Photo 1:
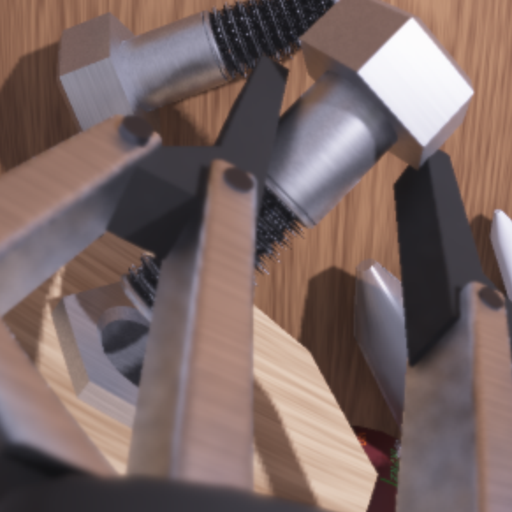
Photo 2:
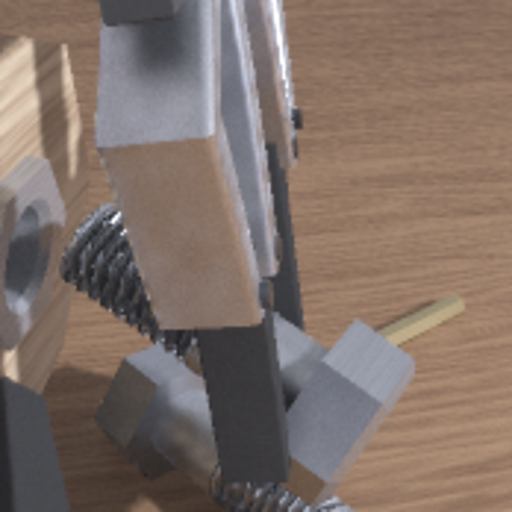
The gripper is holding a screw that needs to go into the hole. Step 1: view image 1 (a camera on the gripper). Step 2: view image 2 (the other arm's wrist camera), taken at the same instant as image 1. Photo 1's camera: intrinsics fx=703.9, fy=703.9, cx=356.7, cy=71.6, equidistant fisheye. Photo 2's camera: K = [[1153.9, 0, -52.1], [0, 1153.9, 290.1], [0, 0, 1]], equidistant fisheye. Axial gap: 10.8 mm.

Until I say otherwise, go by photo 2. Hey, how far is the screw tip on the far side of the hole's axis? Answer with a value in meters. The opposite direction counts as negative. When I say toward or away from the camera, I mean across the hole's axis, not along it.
+0.0023
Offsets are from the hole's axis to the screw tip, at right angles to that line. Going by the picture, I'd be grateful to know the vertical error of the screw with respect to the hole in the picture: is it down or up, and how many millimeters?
Up, 6.0 mm
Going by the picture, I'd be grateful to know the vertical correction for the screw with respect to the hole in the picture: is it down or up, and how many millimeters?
Down, 6.0 mm
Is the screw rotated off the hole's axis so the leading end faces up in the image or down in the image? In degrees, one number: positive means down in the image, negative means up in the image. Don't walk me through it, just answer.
-22
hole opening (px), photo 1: (151, 352)
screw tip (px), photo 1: (155, 314)
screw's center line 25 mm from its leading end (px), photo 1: (247, 221)
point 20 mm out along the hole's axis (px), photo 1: (205, 284)
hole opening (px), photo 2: (29, 256)
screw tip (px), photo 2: (86, 239)
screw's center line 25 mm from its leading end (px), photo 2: (182, 306)
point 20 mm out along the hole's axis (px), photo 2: (118, 275)
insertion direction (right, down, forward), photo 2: [-0.89, -0.21, 0.41]
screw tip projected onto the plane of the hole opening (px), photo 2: (38, 229)
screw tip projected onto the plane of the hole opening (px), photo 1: (127, 350)
